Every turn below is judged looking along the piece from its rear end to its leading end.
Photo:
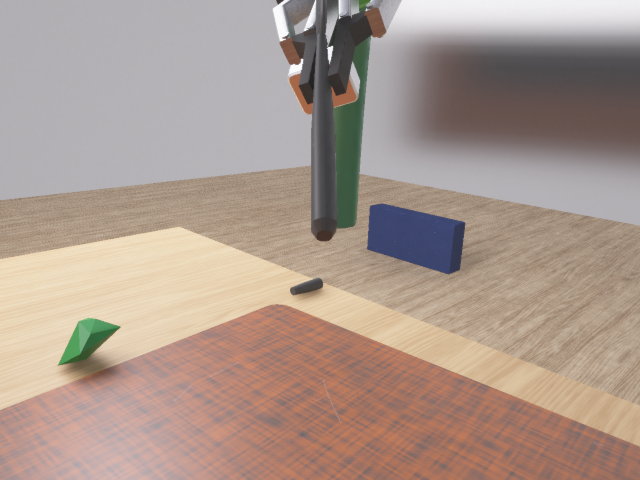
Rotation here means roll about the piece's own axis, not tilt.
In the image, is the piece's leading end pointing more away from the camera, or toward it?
Toward
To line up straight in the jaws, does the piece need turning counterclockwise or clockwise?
Clockwise
